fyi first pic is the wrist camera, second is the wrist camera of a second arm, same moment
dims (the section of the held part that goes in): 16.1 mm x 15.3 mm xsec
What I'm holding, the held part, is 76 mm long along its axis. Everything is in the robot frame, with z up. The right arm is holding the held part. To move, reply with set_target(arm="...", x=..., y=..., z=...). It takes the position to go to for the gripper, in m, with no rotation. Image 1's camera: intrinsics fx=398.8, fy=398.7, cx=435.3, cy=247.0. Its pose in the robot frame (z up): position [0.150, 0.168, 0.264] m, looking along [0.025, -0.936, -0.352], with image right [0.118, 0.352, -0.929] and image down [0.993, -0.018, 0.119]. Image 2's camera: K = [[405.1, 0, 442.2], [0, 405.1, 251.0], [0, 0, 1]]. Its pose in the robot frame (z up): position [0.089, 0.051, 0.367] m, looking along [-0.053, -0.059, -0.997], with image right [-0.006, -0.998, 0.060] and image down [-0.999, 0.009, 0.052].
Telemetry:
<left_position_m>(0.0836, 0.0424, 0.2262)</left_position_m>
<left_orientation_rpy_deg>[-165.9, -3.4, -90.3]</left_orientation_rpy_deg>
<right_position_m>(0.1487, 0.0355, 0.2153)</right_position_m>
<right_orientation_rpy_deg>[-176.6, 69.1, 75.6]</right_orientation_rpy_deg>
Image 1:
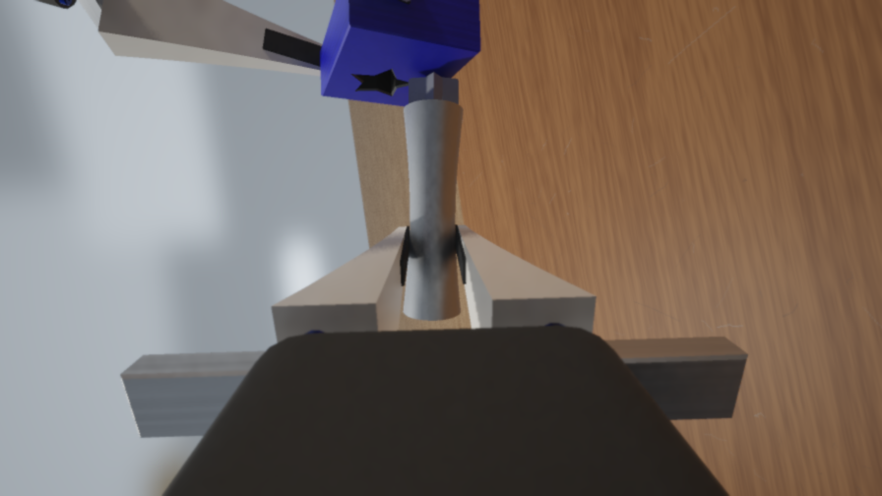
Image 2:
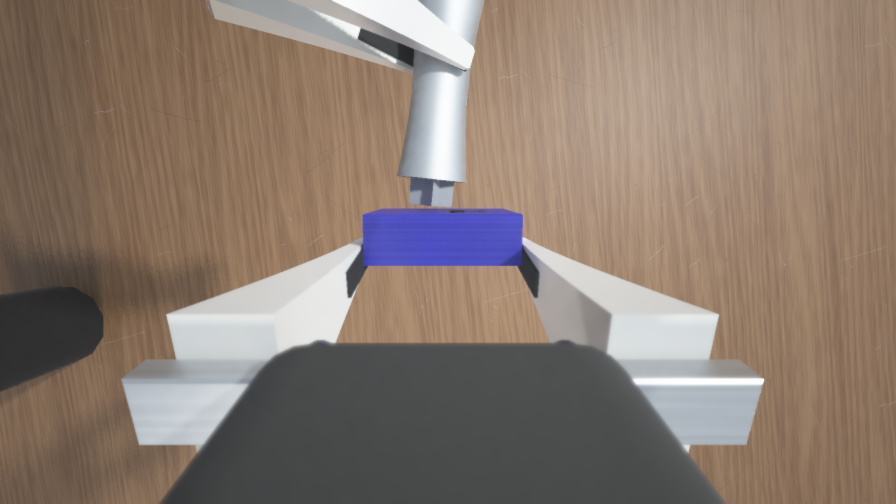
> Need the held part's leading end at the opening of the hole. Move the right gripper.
set_target(arm="right", x=0.1458, y=0.0253, z=0.2302)
